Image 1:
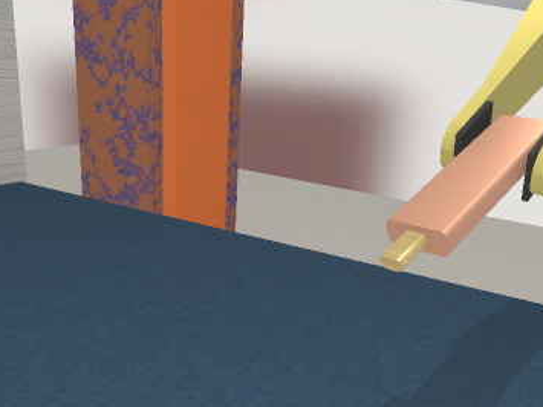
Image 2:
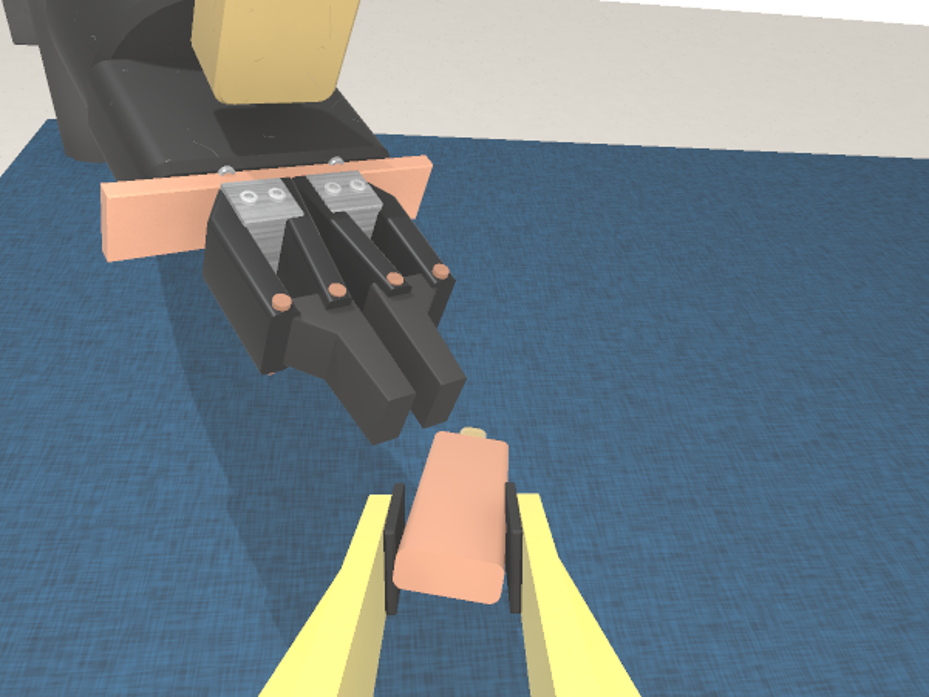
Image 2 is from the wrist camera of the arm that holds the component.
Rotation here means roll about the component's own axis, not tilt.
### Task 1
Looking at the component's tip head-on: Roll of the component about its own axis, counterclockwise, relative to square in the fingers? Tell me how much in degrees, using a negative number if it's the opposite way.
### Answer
9
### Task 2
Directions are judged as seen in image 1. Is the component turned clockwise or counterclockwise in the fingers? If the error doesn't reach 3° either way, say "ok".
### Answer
counterclockwise
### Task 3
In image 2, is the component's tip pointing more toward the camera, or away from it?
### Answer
away
